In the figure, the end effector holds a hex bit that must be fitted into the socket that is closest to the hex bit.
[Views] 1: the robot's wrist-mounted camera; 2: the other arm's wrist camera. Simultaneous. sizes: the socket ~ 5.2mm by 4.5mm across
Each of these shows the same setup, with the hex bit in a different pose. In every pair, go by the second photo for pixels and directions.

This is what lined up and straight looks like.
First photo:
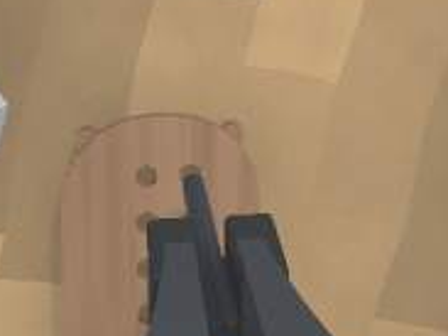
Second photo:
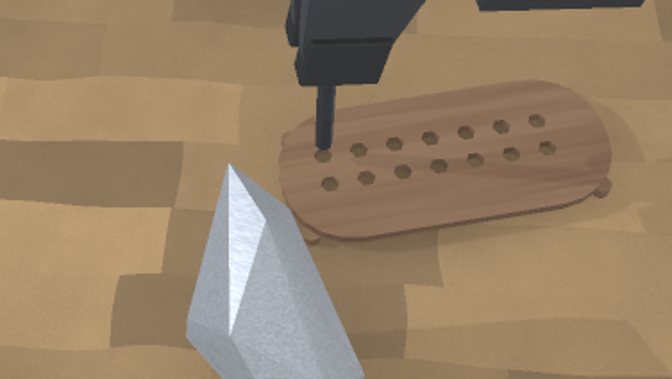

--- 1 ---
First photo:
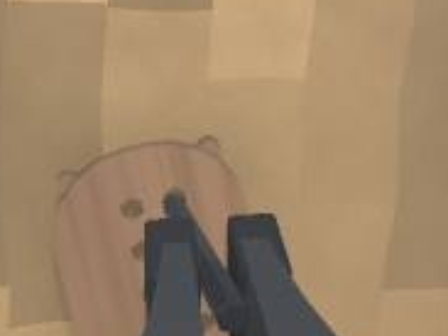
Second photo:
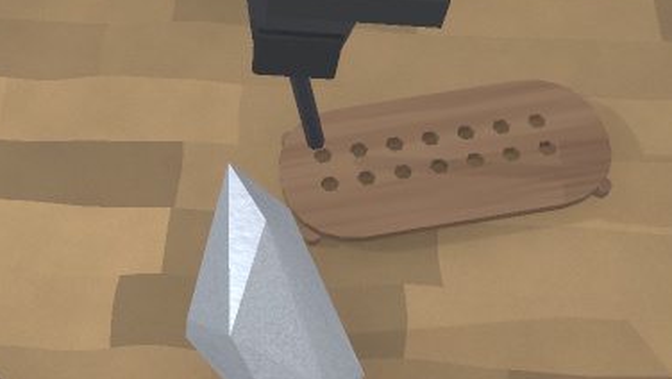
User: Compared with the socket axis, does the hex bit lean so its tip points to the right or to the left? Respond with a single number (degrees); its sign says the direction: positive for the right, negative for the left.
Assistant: +11
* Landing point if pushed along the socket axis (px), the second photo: (315,158)
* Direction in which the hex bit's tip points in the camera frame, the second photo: [0.23, 0.54, 0.81]

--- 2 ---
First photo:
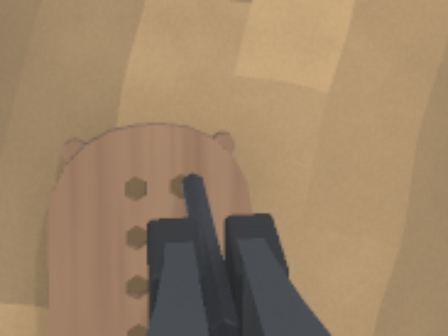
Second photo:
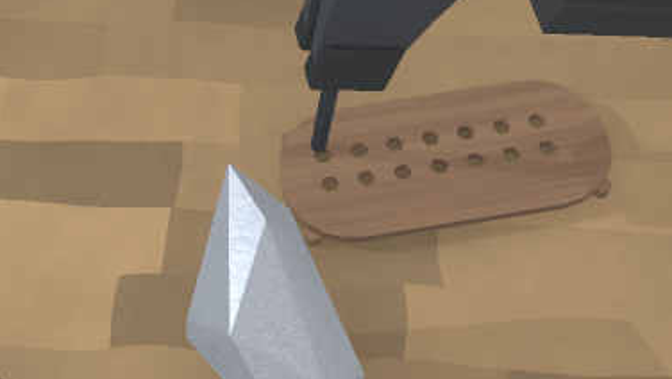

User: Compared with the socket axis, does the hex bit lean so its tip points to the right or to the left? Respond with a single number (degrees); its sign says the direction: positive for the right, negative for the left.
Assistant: -5
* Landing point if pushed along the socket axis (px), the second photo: (318,149)
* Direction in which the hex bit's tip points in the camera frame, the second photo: [-0.05, 0.47, 0.88]
